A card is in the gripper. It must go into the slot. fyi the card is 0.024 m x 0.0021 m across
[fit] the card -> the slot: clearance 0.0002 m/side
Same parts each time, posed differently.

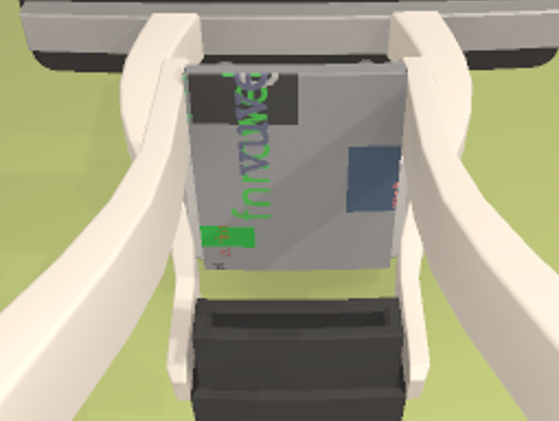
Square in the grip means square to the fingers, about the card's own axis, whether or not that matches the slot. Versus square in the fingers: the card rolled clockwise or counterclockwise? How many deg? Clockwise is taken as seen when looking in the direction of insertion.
0°

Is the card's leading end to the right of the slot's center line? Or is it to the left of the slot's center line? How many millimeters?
0.0 mm
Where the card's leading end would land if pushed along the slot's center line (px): [297, 317]
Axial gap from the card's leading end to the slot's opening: 11.8 mm

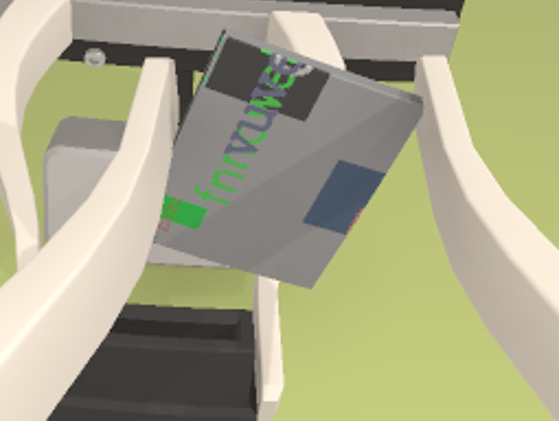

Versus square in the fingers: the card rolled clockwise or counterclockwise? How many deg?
Counterclockwise, 1°

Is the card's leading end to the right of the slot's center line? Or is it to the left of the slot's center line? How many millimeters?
Right, 10.2 mm
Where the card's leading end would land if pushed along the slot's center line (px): [220, 299]
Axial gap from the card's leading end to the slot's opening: 8.2 mm

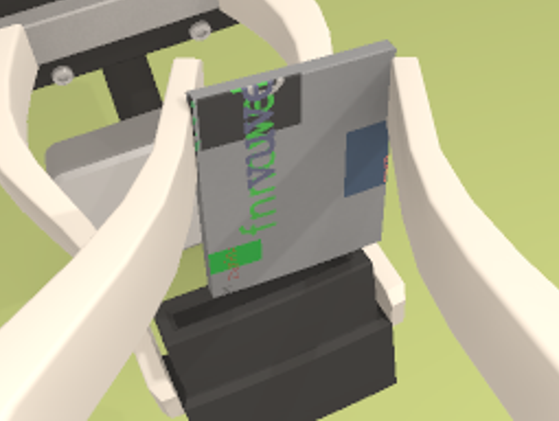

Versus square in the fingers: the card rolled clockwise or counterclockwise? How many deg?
Counterclockwise, 24°

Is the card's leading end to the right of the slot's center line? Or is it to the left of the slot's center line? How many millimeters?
Right, 5.3 mm
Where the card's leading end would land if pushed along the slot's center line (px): [298, 272]
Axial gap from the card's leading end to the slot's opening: 1.7 mm

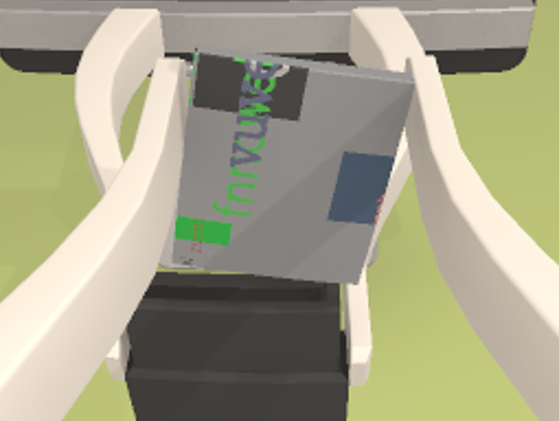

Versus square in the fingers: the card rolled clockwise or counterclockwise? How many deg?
0°

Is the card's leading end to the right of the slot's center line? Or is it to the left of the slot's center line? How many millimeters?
Right, 4.6 mm
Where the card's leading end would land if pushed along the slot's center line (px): [266, 303]
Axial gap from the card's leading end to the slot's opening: 6.4 mm

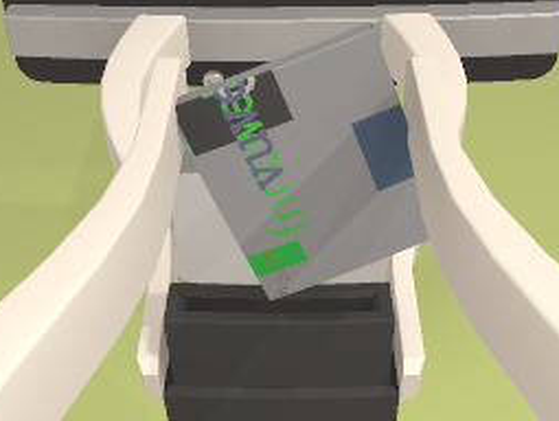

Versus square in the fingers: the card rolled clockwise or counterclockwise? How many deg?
Counterclockwise, 9°

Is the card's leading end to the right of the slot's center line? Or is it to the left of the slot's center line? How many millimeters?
Right, 9.9 mm
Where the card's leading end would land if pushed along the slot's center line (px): [355, 290]
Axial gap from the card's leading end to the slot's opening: 4.9 mm

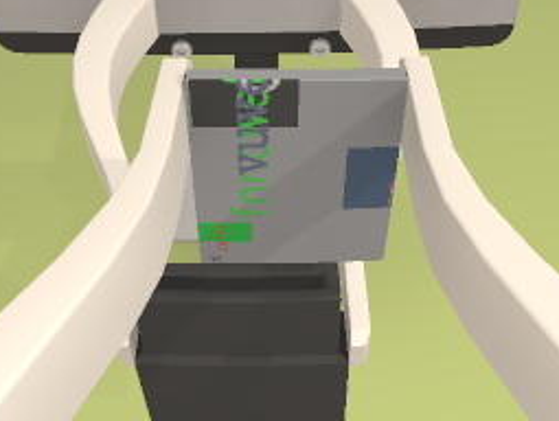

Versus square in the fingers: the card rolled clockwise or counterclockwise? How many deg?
Counterclockwise, 2°

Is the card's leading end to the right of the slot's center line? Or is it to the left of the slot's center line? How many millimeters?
Right, 7.9 mm
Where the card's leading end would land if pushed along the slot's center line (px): [292, 294]
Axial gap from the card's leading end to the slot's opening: 7.9 mm

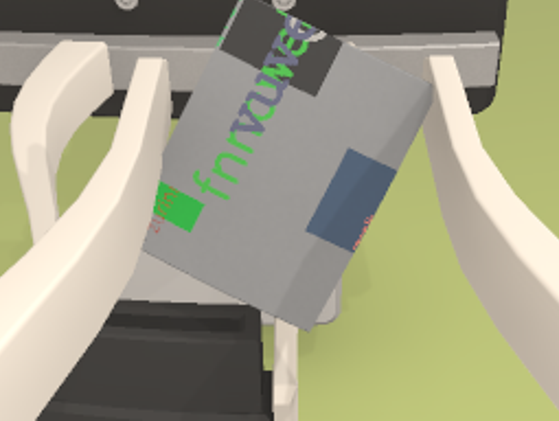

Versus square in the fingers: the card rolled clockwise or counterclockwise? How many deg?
Clockwise, 3°

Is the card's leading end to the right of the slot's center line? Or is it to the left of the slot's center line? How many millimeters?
Right, 9.2 mm
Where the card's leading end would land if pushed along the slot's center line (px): [219, 337]
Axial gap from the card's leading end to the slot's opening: 8.8 mm

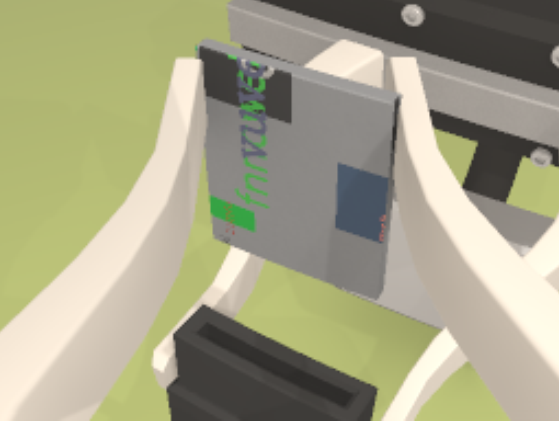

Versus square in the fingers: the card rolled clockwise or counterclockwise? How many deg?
Clockwise, 28°

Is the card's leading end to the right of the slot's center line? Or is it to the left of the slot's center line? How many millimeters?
Right, 2.7 mm
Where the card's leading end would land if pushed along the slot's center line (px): [292, 337]
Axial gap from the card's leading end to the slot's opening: 16.1 mm
